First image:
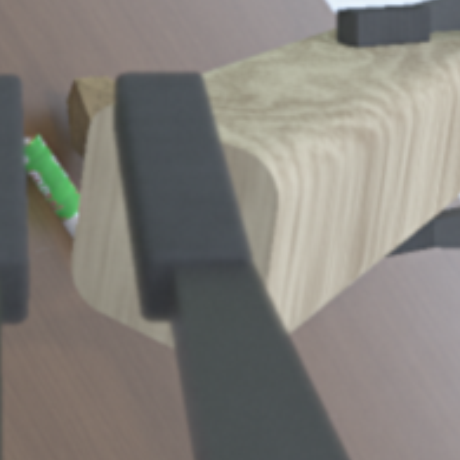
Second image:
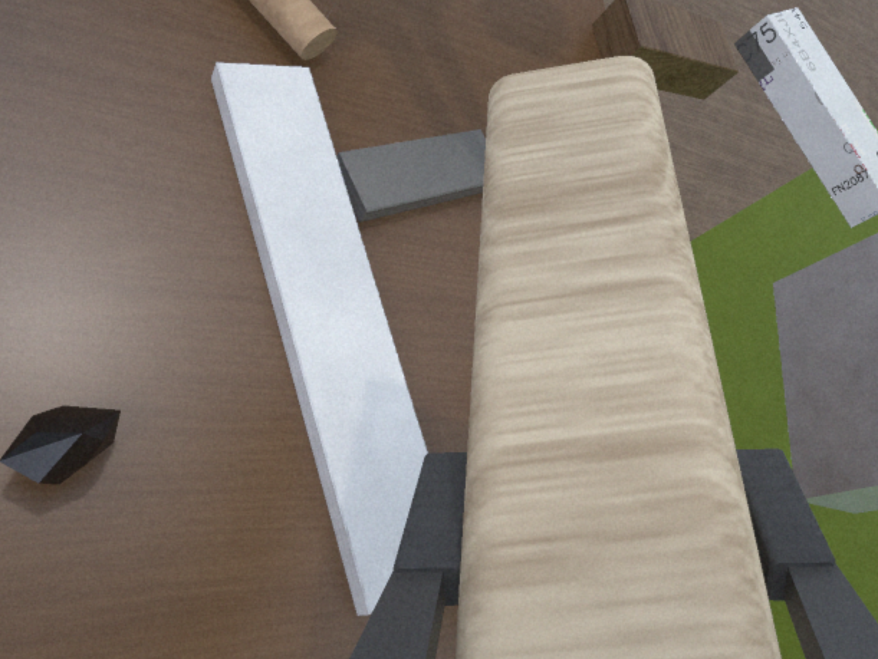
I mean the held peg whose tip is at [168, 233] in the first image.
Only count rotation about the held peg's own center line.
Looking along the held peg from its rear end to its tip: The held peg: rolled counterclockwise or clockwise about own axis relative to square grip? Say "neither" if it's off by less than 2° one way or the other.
counterclockwise
